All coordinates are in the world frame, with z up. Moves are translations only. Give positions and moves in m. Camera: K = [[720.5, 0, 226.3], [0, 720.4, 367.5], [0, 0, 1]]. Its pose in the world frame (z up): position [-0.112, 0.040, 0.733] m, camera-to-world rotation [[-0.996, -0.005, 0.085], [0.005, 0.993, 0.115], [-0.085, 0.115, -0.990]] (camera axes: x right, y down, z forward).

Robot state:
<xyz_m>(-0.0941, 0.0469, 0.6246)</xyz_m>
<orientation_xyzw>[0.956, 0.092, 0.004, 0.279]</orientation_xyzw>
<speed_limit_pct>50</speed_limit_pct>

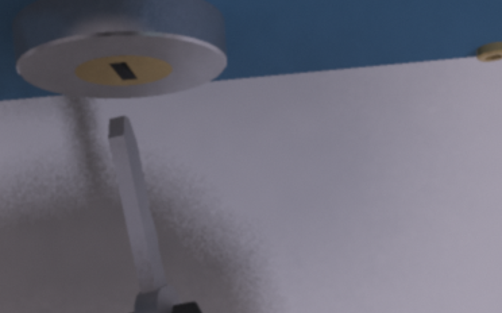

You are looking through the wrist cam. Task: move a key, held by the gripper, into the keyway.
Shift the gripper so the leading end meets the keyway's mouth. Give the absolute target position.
(-0.0931, 0.0383, 0.6166)
